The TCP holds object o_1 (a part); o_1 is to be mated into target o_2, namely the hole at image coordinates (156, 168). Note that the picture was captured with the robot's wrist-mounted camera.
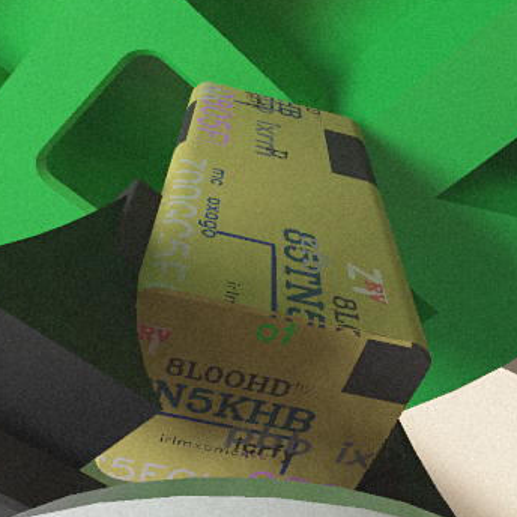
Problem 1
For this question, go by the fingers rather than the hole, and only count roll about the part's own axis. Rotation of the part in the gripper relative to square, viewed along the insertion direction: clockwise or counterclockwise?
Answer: Counterclockwise

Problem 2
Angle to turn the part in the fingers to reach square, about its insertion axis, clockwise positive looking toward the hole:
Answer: +29.2°

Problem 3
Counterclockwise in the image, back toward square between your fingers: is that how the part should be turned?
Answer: No

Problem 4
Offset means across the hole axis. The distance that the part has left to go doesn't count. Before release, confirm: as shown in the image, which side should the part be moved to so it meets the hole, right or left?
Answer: Left

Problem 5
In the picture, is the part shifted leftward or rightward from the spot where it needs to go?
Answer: It's shifted rightward.

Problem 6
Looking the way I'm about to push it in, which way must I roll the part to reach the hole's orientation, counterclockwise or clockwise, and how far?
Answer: Clockwise, 29.2°.

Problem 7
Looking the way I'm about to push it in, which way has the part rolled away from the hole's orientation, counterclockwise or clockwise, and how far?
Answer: Counterclockwise, 29.2°.

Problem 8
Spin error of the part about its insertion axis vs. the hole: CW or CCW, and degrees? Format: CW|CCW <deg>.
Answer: CCW 29.2
